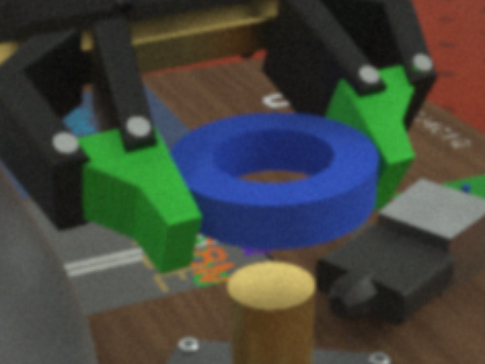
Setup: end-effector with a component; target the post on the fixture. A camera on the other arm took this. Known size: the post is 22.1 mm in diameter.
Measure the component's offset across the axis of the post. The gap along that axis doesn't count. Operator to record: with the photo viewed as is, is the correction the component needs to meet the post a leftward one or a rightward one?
Leftward

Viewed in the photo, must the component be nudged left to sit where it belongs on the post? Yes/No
Yes

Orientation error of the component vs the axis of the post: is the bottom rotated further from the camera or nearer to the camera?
further

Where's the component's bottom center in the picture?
(274, 197)

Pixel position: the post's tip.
(271, 284)

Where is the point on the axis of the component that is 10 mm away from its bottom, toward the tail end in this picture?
(273, 155)

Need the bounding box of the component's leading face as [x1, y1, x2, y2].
[174, 153, 374, 250]

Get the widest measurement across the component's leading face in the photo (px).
200

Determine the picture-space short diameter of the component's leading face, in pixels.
97

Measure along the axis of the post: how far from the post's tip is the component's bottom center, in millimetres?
24.9 mm

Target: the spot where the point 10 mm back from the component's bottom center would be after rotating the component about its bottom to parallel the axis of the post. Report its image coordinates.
(274, 154)

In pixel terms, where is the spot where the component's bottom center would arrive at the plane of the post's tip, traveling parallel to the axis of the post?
(275, 291)

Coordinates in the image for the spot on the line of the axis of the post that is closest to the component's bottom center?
(269, 191)
